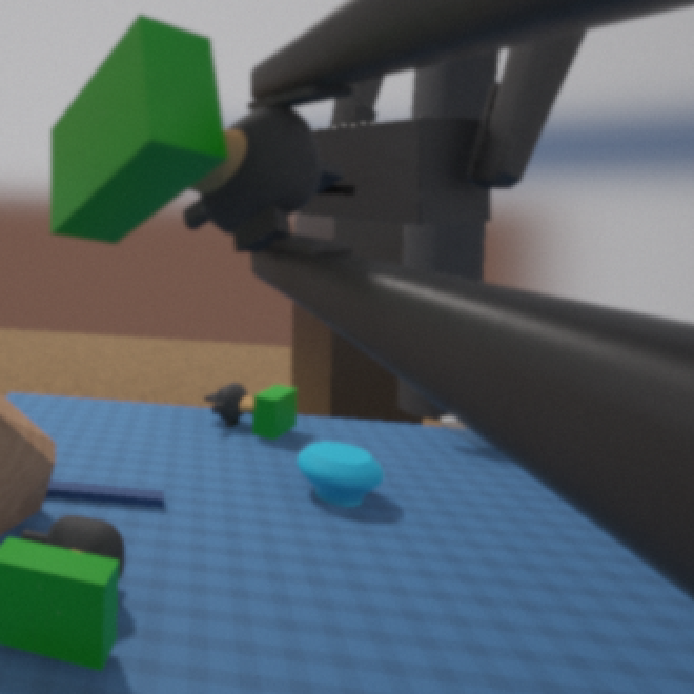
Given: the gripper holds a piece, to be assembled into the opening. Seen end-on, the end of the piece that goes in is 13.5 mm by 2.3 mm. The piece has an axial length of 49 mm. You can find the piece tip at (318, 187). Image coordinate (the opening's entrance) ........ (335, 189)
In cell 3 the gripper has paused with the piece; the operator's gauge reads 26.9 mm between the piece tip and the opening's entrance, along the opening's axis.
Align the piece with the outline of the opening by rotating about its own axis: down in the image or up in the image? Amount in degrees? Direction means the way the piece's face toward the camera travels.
Down, 27 degrees

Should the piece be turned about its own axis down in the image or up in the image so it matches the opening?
Down

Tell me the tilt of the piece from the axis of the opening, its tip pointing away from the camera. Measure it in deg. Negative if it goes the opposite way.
+5

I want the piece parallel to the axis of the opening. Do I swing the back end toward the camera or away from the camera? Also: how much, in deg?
Away, 5 degrees

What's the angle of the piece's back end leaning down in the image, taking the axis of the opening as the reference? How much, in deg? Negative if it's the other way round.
-11

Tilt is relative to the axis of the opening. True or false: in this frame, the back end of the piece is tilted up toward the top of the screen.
True

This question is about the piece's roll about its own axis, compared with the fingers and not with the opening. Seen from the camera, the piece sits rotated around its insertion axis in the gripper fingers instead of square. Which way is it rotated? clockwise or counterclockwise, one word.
counterclockwise

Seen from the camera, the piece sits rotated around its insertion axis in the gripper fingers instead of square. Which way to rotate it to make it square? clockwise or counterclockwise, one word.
clockwise

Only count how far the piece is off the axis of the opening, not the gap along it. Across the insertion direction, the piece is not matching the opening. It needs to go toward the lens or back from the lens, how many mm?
Back from the lens, 27.2 mm.
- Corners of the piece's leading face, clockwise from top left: (294, 196), (342, 167), (344, 177), (296, 205)
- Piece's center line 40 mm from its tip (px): (137, 144)
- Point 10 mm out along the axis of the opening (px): (301, 190)
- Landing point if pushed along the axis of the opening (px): (425, 185)
